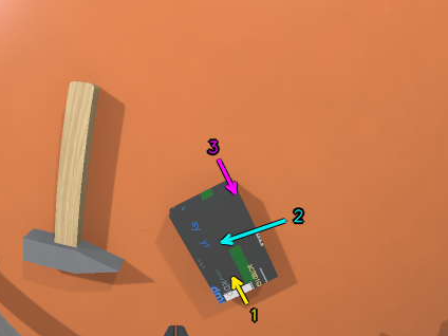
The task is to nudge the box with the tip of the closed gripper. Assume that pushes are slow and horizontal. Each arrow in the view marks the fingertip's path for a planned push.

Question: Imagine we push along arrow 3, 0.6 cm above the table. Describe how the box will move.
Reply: It slides, and turns clockwise by about 5° (seen from above).
